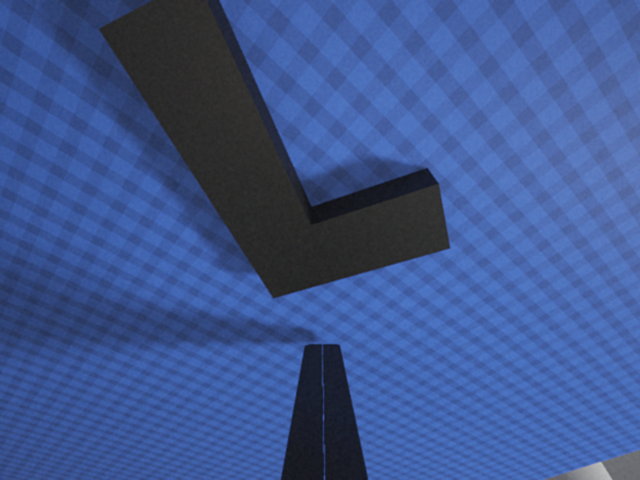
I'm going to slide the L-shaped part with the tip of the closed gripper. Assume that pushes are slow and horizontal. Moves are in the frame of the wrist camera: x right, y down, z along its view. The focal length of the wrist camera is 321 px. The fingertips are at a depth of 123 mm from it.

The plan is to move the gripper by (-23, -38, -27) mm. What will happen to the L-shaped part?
It slides, and turns clockwise by about 20° (seen from above).
